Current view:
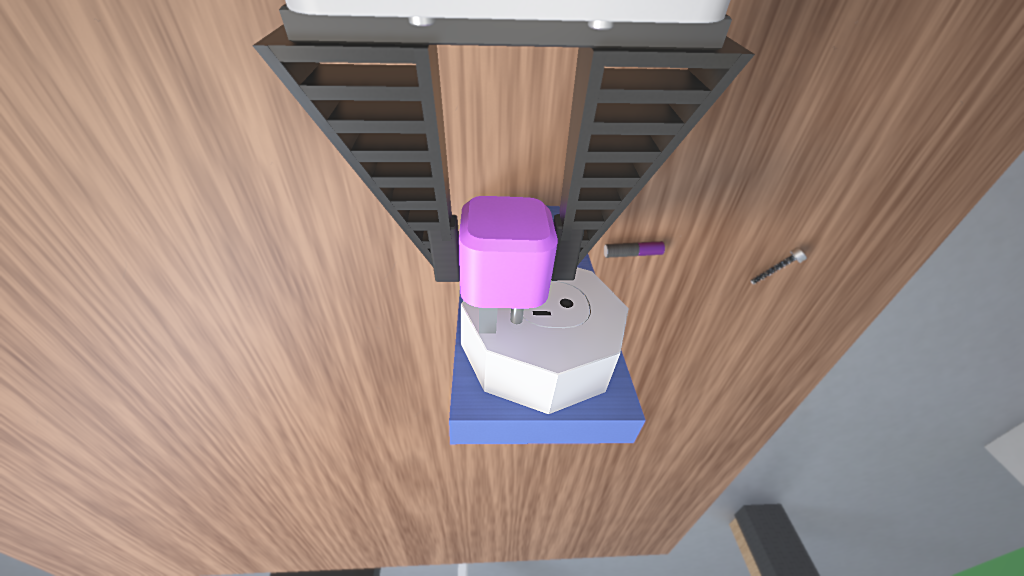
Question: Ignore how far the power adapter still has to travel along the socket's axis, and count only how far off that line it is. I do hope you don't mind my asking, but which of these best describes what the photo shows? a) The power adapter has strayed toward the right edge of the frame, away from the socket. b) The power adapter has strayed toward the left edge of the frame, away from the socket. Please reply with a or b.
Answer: b
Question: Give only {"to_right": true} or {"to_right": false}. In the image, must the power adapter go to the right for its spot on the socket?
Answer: {"to_right": true}
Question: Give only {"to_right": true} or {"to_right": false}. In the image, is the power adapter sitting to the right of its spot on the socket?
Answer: {"to_right": false}
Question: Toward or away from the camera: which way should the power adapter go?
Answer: Away from the camera
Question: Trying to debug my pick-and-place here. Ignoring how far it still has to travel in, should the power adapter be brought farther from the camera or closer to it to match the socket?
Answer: Farther
